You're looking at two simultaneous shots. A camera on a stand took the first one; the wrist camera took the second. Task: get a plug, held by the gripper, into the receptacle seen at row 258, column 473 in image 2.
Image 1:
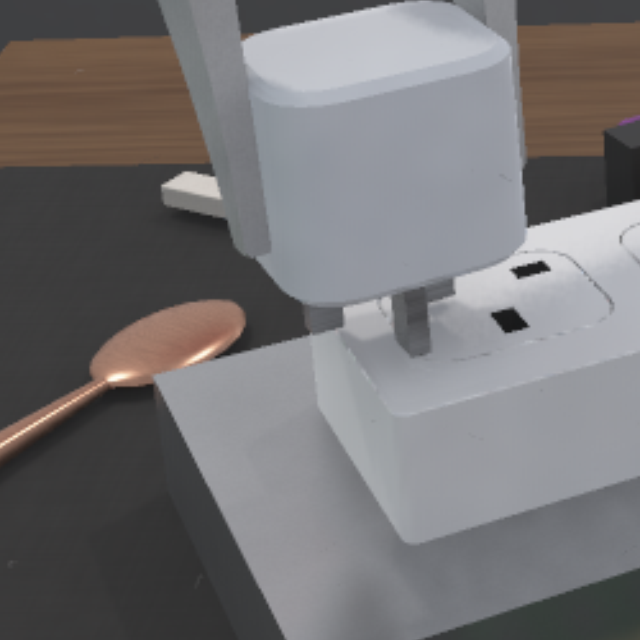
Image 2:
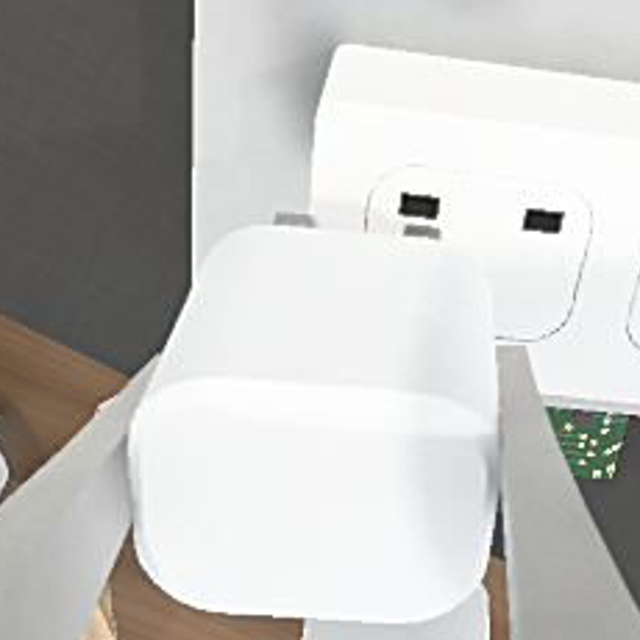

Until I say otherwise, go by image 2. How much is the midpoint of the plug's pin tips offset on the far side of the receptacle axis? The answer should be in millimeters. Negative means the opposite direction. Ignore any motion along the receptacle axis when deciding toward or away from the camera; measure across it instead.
3.3

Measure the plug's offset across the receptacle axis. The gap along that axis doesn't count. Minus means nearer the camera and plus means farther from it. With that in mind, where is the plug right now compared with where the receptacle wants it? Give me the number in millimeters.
+3.3 mm

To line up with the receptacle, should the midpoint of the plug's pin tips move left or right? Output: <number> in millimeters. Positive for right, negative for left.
20.9

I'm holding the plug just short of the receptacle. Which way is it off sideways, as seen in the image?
Left.

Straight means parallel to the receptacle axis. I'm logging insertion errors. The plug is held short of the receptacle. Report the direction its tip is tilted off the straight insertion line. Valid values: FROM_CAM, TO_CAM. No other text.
FROM_CAM

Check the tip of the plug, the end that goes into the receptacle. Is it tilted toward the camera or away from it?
Away from it
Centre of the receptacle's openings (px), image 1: [495, 303]
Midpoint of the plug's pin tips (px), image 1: [399, 332]
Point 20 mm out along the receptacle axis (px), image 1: [488, 209]
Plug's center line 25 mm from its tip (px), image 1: [385, 209]
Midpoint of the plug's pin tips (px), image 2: [355, 274]
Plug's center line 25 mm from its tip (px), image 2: [340, 360]
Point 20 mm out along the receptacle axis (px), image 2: [476, 326]
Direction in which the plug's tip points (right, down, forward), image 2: [-0.02, -0.45, 0.89]
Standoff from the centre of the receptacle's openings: 2.0 mm
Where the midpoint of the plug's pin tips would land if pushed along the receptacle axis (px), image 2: [356, 267]
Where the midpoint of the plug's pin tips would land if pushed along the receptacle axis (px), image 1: [400, 341]
